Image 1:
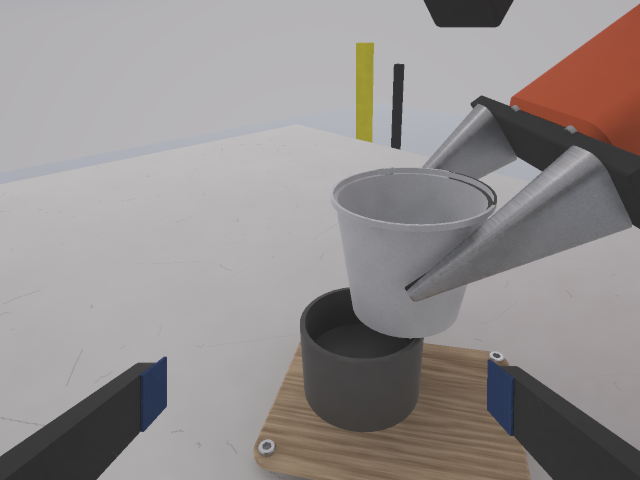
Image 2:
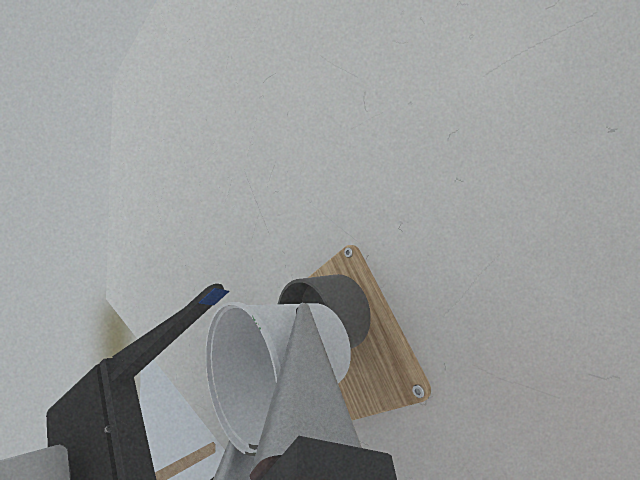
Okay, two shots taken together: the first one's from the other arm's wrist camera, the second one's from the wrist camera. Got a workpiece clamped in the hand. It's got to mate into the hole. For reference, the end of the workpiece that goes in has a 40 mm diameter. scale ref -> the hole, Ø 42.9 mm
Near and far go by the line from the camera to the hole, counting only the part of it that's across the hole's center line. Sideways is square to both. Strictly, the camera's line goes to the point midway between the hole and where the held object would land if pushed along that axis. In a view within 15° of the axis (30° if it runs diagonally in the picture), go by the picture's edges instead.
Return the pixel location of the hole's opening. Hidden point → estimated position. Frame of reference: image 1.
[361, 319]
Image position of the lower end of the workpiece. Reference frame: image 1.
[404, 304]
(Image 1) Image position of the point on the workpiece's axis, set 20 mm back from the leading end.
[407, 259]
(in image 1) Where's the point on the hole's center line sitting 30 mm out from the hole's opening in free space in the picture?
[361, 249]
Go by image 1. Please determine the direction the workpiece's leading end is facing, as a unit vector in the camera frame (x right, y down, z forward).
[0.04, 0.89, 0.45]
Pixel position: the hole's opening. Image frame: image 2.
[301, 321]
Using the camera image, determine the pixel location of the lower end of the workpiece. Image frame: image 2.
[319, 343]
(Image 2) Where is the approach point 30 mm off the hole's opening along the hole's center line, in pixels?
[254, 333]
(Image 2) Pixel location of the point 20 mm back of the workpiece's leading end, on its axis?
[288, 354]
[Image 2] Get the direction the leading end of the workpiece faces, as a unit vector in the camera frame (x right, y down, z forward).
[0.69, 0.02, 0.72]
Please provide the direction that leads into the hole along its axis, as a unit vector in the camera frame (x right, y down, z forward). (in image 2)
[0.69, 0.02, 0.72]
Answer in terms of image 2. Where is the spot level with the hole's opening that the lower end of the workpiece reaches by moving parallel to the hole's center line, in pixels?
[322, 342]
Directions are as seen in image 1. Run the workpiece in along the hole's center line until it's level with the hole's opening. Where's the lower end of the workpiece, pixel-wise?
[404, 309]
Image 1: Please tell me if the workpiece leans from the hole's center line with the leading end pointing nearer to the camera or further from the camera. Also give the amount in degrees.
0°
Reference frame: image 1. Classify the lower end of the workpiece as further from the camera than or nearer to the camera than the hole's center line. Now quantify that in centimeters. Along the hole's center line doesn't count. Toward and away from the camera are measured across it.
0.8 cm further
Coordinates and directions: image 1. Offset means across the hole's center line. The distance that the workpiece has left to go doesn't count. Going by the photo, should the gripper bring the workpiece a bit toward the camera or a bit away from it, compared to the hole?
A bit toward the camera, 8 mm.
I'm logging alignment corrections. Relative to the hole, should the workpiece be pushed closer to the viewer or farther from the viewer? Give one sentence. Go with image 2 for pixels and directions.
It should be pushed farther from the viewer.
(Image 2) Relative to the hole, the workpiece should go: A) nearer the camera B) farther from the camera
B
